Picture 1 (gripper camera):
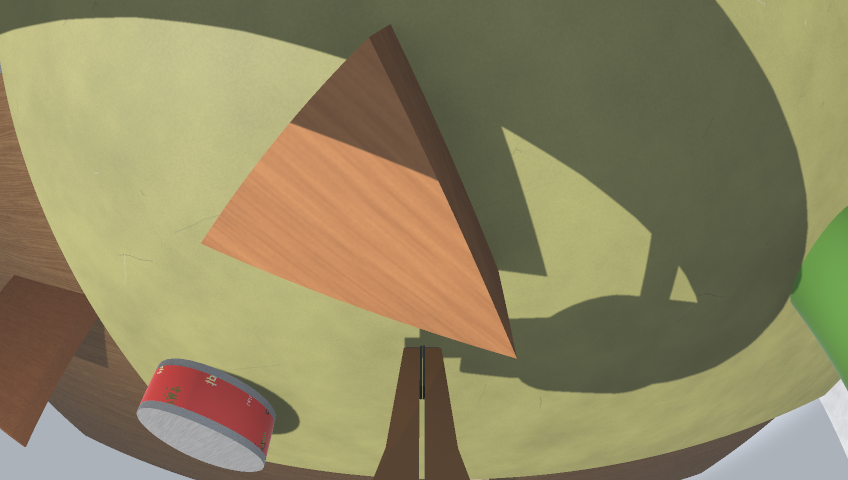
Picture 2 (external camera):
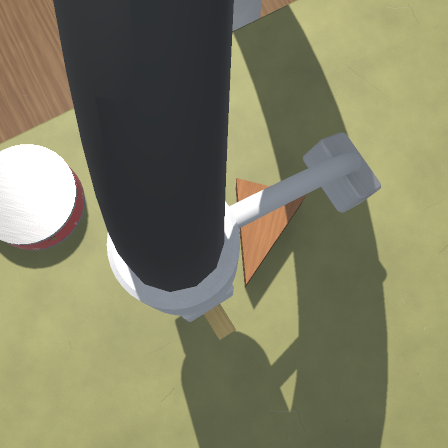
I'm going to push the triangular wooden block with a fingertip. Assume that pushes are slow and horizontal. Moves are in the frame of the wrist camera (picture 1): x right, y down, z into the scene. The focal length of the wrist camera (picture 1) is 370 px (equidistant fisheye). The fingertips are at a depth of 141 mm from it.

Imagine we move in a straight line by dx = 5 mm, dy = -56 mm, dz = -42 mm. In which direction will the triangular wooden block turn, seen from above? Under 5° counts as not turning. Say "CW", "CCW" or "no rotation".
CCW
